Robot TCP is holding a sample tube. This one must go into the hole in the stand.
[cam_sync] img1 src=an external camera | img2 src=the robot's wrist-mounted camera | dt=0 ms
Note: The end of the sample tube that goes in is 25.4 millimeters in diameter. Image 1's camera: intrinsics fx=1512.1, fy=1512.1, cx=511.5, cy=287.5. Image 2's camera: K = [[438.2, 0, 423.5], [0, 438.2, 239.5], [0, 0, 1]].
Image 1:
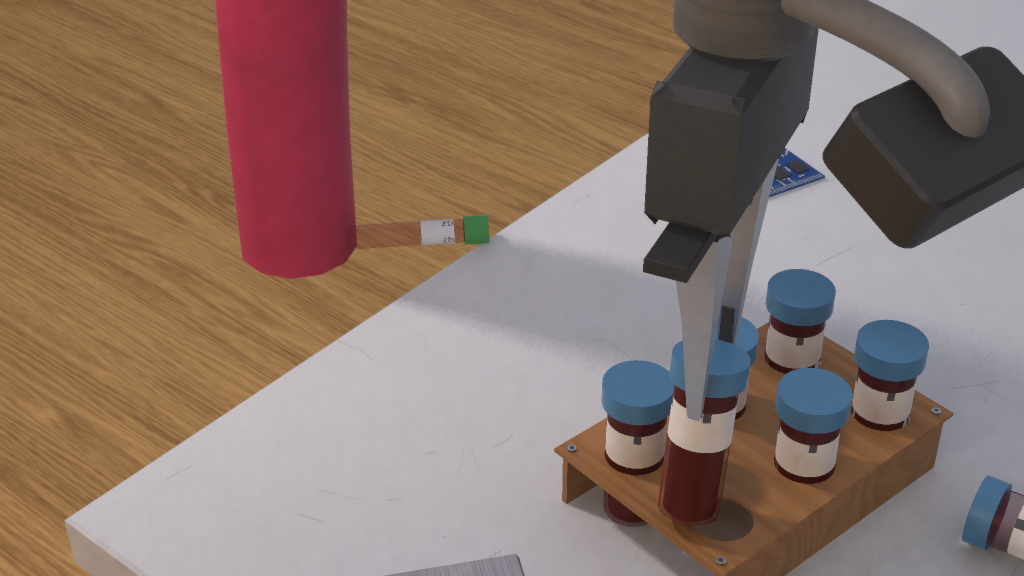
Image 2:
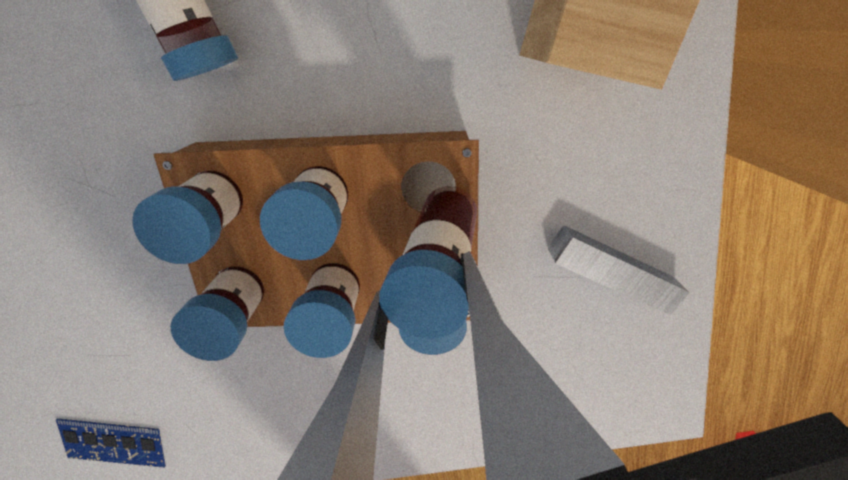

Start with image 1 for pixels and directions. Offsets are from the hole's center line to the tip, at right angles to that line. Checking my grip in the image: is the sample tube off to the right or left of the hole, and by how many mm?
Left, 14 mm

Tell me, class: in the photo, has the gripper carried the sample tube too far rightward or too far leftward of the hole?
It has carried it too far leftward.

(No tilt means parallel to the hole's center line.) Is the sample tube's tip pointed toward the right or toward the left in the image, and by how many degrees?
Toward the left, 3°

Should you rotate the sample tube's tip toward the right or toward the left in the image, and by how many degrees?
Toward the right, 3°

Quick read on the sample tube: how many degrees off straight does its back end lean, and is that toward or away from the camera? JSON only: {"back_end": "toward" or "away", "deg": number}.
{"back_end": "away", "deg": 10}

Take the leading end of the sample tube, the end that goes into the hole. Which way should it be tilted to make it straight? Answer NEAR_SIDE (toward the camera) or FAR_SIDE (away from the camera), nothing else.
FAR_SIDE

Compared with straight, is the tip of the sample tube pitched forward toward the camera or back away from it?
The tip is pitched forward toward the camera.
